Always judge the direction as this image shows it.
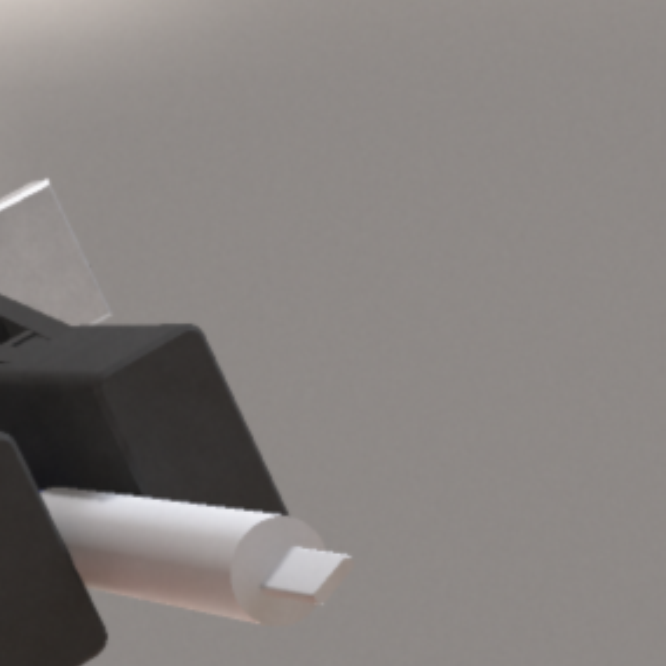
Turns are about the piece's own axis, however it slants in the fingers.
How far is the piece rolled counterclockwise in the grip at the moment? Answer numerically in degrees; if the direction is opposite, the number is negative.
+18
